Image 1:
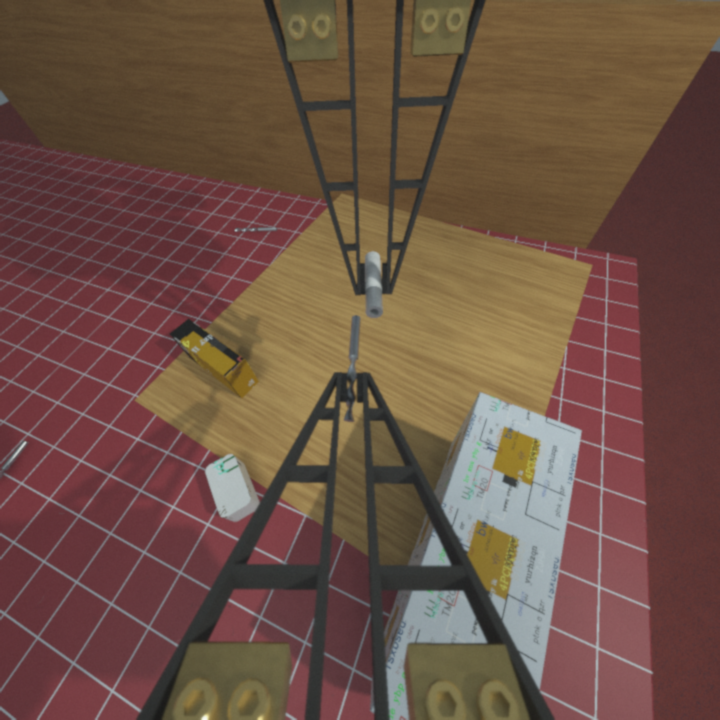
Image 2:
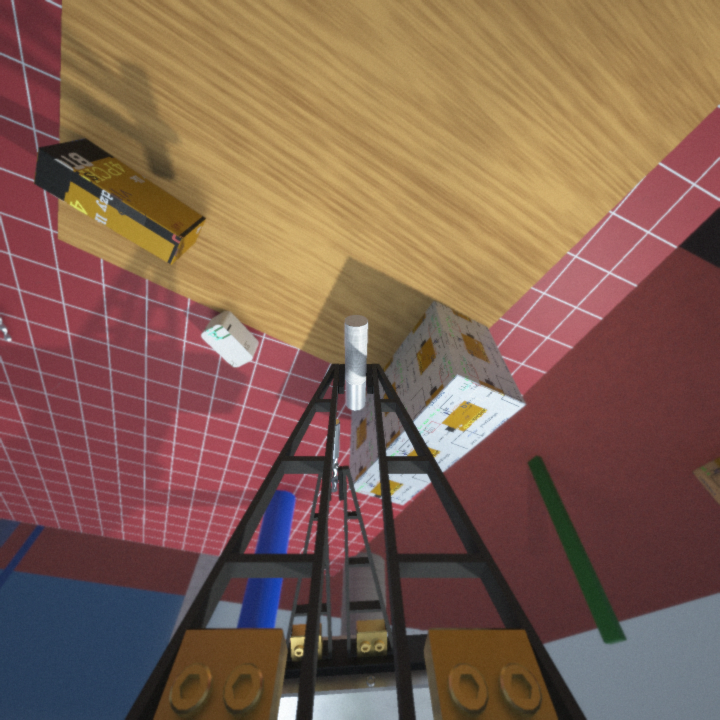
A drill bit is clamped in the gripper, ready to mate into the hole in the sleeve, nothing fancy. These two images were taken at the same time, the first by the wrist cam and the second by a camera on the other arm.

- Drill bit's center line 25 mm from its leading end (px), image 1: (353, 358)
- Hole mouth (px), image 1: (374, 312)
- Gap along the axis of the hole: 8 mm
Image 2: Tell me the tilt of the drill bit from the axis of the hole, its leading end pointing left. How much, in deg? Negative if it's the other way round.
-3
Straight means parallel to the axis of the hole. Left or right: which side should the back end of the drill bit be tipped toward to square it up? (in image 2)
Right
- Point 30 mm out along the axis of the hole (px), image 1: (375, 359)
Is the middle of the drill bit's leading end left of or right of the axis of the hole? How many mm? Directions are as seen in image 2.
9 mm left
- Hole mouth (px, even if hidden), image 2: (355, 403)
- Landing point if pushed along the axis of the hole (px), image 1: (356, 306)
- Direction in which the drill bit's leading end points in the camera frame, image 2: [0.05, -0.80, -0.59]
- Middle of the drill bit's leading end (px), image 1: (356, 317)
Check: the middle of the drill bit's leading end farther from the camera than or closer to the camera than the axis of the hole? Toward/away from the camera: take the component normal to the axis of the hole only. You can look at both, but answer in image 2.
Closer
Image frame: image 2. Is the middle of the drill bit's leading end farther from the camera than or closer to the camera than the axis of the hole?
Closer
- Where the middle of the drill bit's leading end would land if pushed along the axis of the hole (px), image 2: (334, 410)
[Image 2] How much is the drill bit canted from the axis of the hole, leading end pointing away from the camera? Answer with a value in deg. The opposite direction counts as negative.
1
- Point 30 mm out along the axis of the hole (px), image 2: (355, 444)
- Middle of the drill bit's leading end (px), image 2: (335, 421)
